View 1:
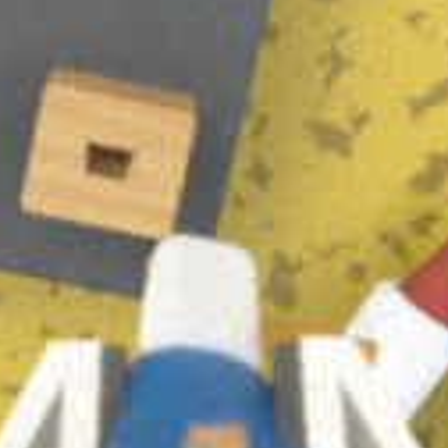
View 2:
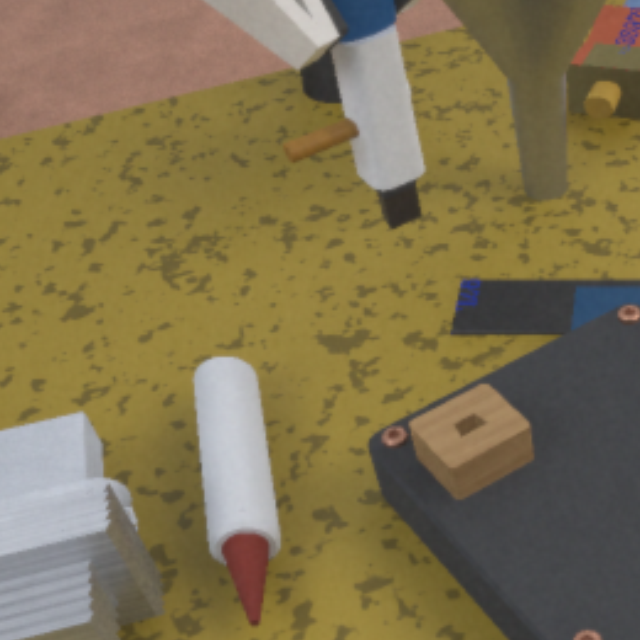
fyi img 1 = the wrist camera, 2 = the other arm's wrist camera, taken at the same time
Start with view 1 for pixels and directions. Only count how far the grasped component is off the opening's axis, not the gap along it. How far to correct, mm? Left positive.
10.4 mm
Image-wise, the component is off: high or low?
High
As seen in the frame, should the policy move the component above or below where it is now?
Below
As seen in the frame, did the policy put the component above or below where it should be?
Above
